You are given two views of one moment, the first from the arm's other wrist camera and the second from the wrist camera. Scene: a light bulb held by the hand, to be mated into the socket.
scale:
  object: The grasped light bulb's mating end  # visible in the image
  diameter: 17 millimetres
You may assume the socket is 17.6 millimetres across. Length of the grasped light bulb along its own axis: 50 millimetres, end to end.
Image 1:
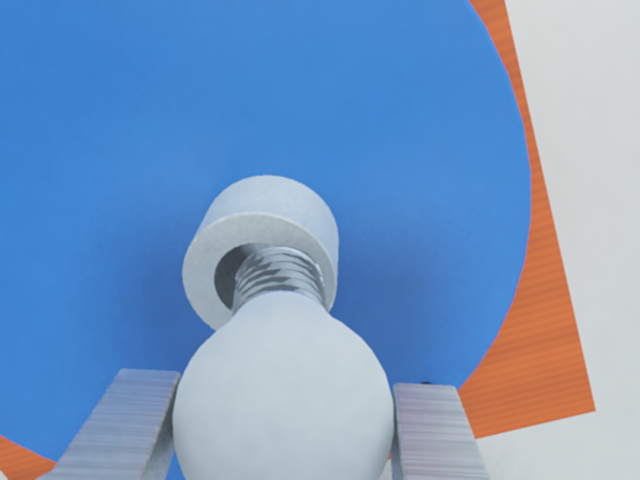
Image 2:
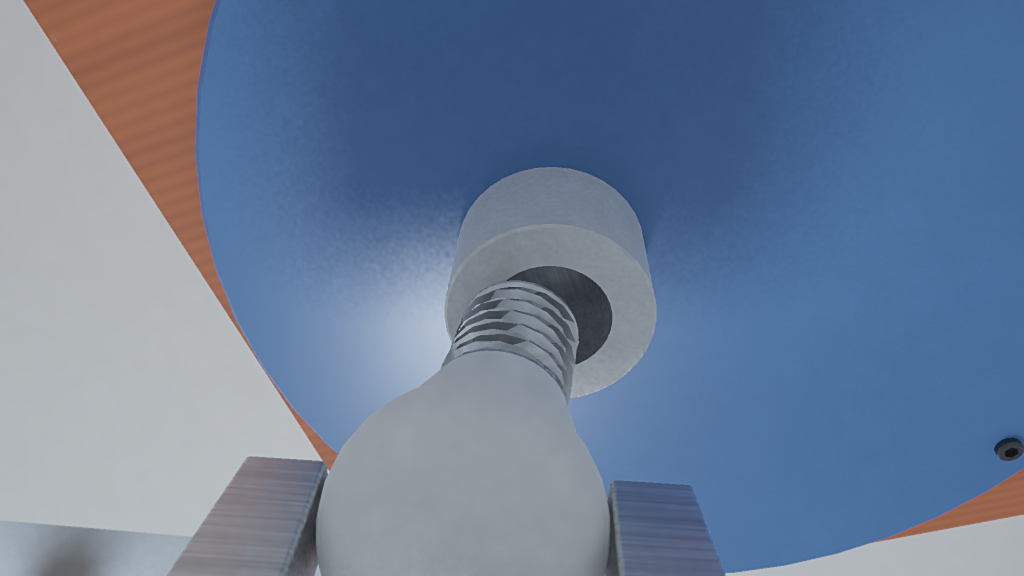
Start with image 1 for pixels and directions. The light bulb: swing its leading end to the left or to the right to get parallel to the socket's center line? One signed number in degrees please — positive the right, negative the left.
+7

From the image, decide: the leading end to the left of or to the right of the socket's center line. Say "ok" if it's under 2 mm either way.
Right

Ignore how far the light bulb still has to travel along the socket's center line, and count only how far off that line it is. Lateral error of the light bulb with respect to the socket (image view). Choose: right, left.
Right

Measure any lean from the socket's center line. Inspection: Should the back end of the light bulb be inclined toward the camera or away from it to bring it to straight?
The back end should be inclined 2° away from the camera.

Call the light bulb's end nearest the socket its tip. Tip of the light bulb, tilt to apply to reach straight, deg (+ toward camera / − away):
2°

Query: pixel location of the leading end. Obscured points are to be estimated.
(279, 282)

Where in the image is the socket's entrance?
(259, 283)

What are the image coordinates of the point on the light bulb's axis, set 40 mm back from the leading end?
(285, 439)

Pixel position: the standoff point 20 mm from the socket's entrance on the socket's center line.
(242, 346)

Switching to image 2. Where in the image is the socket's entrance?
(549, 319)

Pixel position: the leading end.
(521, 328)

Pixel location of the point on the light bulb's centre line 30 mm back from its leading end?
(476, 484)

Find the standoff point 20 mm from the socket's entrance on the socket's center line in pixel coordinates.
(548, 414)

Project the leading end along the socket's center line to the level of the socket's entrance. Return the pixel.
(521, 323)

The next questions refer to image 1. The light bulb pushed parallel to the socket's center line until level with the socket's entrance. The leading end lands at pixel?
(279, 279)
